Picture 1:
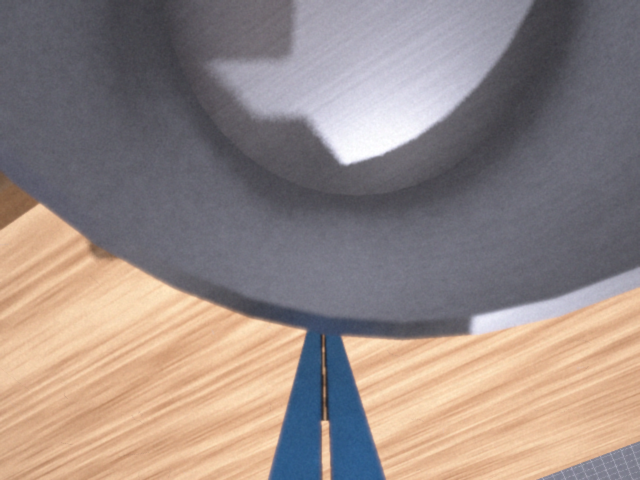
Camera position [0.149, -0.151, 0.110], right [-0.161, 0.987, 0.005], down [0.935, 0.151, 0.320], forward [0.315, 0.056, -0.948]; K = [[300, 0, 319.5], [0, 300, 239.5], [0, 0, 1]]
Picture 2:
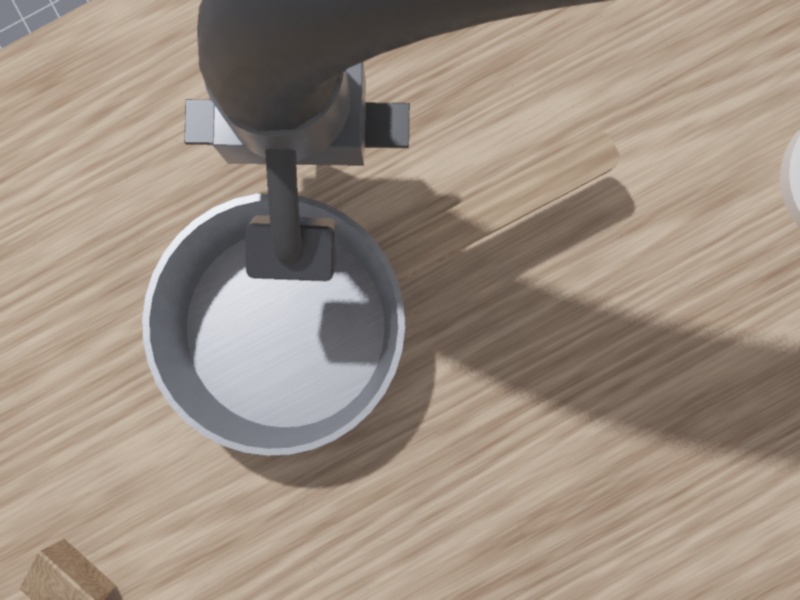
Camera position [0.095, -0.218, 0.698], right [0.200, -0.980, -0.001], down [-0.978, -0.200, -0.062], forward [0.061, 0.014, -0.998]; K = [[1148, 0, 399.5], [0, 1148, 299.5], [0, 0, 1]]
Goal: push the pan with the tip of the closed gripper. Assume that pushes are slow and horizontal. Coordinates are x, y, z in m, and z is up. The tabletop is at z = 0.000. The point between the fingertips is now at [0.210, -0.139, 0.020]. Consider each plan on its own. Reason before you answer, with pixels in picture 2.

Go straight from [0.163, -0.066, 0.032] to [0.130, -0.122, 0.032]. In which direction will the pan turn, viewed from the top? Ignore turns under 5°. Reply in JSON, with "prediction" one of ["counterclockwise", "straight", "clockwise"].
Center of mass: [295, 319]
Path: [170, 205] to [252, 279]
Looking along the push, its line passes 0.001 m left of the center of mass.
That leaves almost no lever to turn it.
Answer: {"prediction": "straight"}

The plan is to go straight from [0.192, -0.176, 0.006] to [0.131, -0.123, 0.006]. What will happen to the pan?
Center of mass: [295, 319]
Path: [366, 201] to [259, 281]
Looking along the push, its line passes 0.033 m right of the center of mass.
Pushing on the right turns it counterclockwise.
Answer: It slides, and turns counterclockwise by about 35° (seen from above).

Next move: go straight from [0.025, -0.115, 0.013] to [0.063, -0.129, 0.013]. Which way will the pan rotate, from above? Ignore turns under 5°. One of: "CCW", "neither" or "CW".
Center of mass: [295, 319]
Path: [208, 452] to [245, 394]
Looking along the push, its line passes 0.003 m left of the center of mass.
That leaves almost no lever to turn it.
Answer: neither
